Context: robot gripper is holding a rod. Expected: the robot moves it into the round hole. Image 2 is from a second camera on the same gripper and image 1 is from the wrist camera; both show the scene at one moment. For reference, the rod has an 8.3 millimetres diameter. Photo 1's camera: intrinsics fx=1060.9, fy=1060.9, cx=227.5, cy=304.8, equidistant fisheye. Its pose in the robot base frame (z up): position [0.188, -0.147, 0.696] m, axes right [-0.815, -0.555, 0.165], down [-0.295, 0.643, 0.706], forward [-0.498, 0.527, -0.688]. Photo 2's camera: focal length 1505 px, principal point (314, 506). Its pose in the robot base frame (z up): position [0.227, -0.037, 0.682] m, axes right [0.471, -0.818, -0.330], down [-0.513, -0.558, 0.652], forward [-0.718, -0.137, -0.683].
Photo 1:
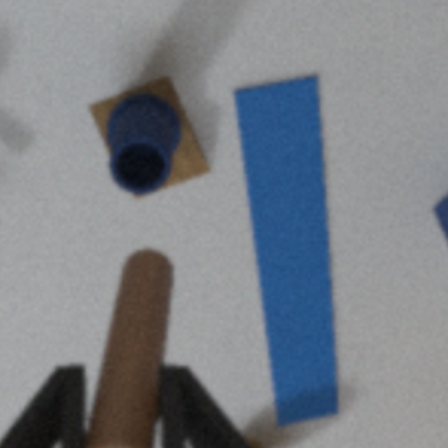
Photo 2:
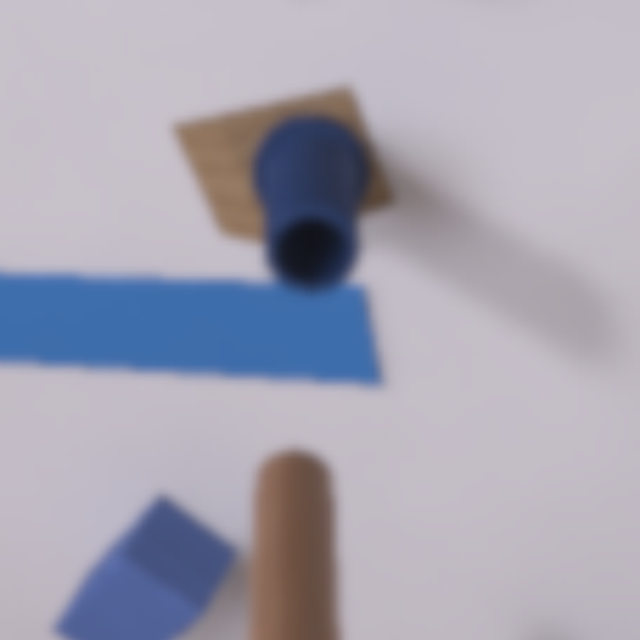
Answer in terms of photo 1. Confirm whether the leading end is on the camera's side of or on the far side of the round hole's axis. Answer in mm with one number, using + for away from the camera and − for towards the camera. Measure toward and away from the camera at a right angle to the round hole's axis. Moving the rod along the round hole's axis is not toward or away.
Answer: 2
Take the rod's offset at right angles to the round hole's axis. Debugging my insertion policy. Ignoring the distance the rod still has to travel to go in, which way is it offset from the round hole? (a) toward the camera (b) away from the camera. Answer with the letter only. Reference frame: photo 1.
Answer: b
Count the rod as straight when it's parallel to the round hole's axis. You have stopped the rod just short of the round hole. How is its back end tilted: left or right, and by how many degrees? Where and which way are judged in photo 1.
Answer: Left, 3°
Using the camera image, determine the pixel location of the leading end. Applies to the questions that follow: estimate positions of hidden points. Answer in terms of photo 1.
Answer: (148, 271)
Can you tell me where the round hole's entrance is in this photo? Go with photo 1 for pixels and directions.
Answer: (140, 165)
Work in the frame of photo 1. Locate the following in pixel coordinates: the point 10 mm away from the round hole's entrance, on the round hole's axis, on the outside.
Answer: (138, 182)
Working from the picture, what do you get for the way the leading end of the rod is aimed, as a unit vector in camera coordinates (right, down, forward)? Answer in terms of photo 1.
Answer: [0.00, -0.43, 0.90]
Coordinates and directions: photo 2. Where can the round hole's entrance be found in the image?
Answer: (311, 251)
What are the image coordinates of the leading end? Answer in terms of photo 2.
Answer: (294, 480)
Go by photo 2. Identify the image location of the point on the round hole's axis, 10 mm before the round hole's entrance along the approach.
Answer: (312, 287)
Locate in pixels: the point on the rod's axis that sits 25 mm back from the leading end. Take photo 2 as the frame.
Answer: (294, 629)
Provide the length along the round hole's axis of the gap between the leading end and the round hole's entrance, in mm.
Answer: 48 mm
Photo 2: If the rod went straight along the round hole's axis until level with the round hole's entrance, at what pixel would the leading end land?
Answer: (296, 270)
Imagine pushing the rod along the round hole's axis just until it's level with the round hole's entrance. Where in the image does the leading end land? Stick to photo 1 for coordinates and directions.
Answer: (154, 175)
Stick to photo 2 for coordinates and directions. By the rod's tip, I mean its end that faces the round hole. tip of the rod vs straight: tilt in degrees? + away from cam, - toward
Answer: +3°
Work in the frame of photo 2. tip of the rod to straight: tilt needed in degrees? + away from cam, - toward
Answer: -3°
